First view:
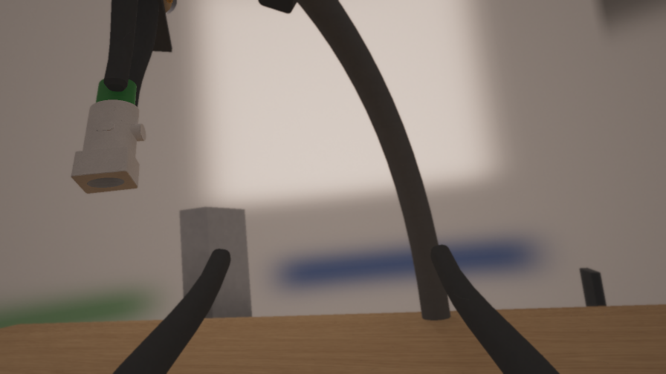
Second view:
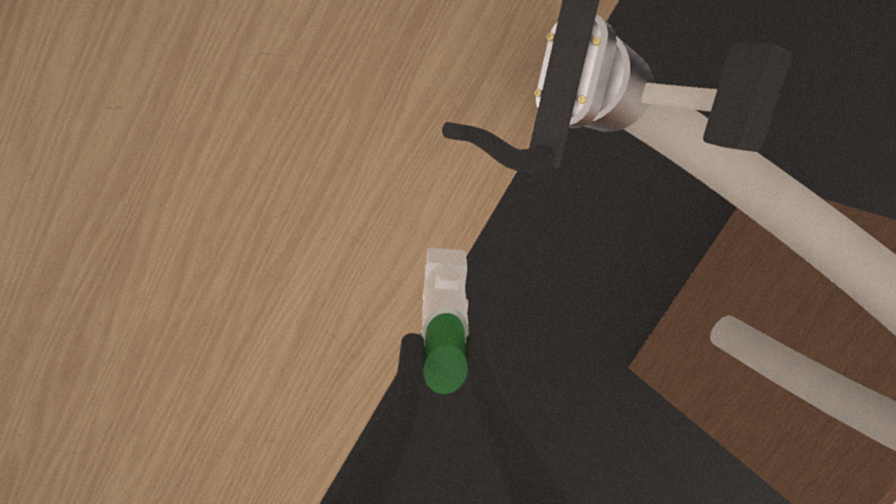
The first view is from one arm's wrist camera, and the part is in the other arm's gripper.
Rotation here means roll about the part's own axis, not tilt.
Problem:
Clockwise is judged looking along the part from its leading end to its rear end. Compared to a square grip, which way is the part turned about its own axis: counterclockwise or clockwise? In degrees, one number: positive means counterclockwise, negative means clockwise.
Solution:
6

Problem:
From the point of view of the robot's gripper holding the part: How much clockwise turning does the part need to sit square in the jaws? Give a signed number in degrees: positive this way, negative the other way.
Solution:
-6

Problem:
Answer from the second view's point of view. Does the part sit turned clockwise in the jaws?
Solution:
Yes
